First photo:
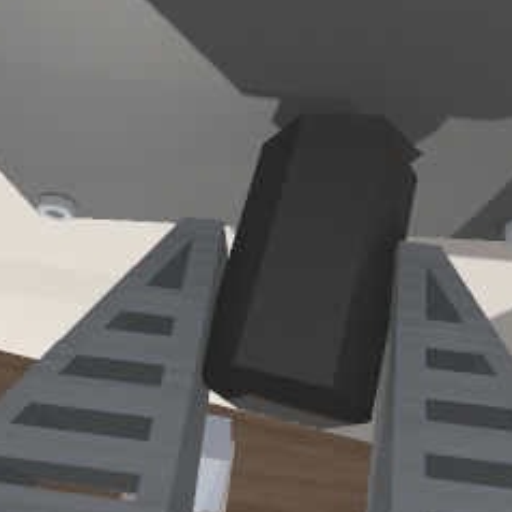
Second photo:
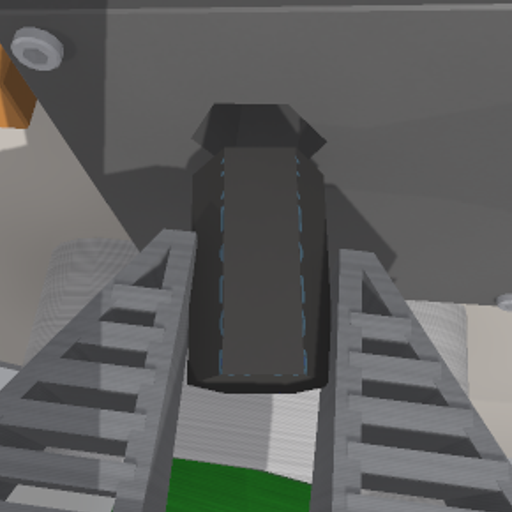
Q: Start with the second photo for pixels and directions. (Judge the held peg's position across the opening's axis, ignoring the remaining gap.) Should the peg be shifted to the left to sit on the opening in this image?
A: Yes
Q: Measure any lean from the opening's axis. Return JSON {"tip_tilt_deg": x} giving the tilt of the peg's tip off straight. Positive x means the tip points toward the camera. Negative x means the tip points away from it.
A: {"tip_tilt_deg": 3}
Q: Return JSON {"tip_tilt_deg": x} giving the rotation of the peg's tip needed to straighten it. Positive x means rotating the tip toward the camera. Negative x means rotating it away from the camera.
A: {"tip_tilt_deg": -3}
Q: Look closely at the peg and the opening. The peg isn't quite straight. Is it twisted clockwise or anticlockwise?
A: clockwise
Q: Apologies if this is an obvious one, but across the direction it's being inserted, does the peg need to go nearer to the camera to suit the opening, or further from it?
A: nearer
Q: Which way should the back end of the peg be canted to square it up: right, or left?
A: It should be canted left.
